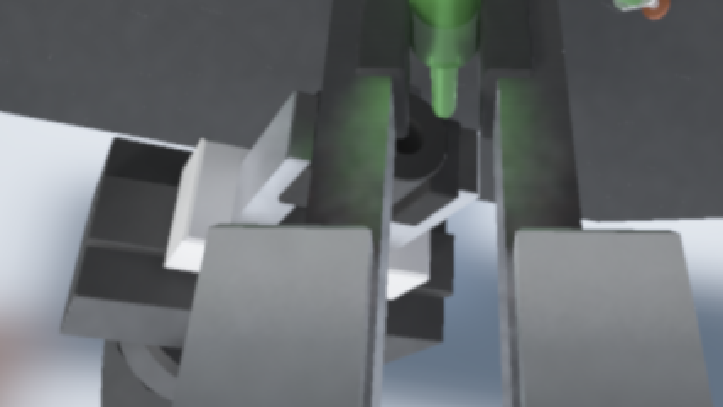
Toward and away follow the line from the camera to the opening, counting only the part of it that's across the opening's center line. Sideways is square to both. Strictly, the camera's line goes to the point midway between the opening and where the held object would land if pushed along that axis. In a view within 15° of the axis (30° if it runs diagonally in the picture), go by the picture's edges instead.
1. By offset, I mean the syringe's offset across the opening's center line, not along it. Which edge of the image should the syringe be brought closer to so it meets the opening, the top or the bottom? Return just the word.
top

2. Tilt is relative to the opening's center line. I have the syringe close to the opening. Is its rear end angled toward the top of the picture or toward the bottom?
Top

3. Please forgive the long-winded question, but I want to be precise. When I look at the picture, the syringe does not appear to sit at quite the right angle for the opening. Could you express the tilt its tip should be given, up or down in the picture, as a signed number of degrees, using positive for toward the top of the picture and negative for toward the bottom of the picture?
+25°

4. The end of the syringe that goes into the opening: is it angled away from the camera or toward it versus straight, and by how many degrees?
Away from the camera, 9°

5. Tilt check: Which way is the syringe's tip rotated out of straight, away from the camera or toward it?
The tip is rotated 9° away from the camera.

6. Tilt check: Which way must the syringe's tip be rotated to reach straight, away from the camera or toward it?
The tip must be rotated 9° toward the camera.
